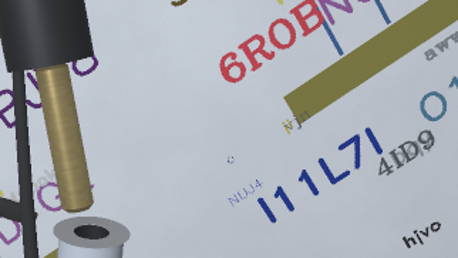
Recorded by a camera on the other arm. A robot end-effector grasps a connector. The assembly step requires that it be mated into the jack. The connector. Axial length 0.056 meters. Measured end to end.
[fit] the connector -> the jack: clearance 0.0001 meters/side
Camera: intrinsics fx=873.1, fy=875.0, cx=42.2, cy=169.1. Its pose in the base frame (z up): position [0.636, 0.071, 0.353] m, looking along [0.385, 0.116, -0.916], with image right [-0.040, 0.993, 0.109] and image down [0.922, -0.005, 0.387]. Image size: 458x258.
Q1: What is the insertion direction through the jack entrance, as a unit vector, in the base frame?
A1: [1.00, 0.00, 0.04]

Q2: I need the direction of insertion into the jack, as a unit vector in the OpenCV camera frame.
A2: [-0.04, 0.94, 0.35]

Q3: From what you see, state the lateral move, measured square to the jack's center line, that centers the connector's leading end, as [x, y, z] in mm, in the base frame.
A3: [-0.2, 0.8, 4.9]

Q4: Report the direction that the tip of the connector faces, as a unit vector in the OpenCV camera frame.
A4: [0.19, 0.97, 0.18]

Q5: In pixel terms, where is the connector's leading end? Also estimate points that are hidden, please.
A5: x=78, y=209

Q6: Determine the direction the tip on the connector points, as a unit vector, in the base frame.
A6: [0.95, 0.20, 0.23]

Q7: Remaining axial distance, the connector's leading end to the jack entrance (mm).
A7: 1 mm

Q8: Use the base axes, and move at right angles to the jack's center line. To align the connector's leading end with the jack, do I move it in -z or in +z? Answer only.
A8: +z

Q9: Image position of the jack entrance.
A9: x=91, y=232

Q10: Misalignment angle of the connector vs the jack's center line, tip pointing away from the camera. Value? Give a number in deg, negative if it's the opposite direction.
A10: -9.1

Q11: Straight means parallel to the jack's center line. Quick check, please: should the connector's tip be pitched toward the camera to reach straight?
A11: No

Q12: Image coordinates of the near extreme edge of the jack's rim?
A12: x=91, y=239

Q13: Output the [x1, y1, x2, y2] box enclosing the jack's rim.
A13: [73, 224, 109, 239]

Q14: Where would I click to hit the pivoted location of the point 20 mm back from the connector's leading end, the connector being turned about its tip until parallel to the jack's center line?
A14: x=87, y=47

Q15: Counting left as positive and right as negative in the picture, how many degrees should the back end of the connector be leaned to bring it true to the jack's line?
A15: -13.6°

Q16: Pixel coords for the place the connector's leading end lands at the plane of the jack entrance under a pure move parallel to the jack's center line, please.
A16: x=78, y=215

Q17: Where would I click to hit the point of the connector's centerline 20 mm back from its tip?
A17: x=47, y=46

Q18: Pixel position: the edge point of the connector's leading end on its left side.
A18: x=67, y=211

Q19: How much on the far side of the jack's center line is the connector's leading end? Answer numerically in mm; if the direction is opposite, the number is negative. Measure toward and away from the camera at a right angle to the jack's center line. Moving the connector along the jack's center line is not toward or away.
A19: 5

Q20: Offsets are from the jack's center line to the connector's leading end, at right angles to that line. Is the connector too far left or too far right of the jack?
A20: left

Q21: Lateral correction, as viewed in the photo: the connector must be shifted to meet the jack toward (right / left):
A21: Right
